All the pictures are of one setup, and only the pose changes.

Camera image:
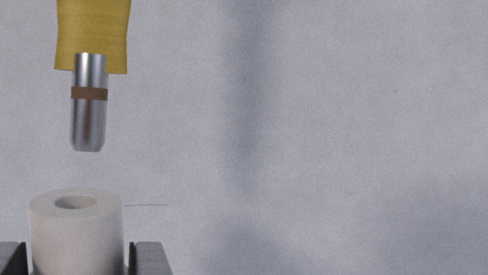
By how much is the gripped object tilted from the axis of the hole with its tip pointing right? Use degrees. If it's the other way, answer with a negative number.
-5

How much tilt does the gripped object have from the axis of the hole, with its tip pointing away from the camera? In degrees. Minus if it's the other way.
-8

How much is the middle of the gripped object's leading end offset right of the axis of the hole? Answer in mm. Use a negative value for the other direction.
2.7
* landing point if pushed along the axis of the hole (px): [88, 189]
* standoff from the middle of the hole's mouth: 8.4 mm

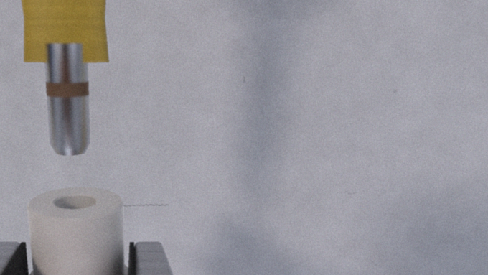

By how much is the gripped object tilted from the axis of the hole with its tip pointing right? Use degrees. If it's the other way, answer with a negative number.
-1

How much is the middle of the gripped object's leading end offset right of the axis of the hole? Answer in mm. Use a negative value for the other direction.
-0.5
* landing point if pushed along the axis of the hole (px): [73, 205]
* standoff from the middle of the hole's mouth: 10.5 mm

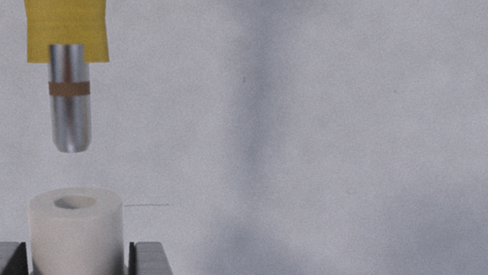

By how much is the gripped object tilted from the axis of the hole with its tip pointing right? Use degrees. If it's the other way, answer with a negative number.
0

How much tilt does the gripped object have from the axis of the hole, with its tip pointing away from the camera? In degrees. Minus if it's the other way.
0

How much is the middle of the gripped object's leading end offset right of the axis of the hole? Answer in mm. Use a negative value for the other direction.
0.0
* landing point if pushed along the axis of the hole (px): [75, 201]
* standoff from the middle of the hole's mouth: 10.4 mm

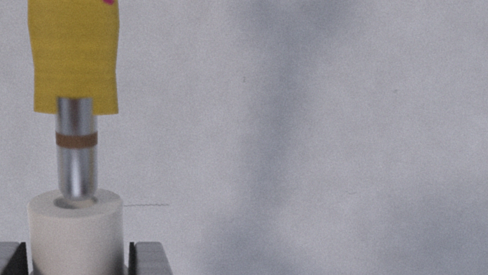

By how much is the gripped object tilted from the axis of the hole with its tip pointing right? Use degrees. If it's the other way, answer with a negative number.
-1

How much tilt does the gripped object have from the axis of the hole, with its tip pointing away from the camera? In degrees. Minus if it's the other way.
6

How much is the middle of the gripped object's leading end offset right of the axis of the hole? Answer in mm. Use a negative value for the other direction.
0.6
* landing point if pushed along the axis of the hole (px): [79, 207]
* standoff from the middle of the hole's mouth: 2.6 mm

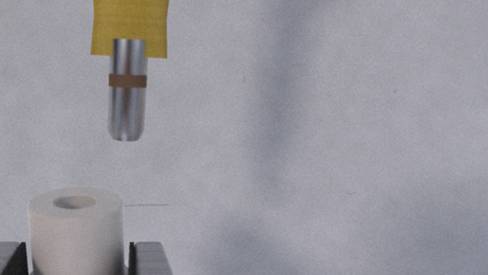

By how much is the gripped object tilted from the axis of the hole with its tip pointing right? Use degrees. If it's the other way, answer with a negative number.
-3

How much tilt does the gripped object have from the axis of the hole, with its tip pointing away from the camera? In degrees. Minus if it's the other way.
-1

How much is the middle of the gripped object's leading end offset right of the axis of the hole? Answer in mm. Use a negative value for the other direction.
10.3
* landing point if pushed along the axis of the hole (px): [126, 191]
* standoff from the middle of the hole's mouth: 11.1 mm
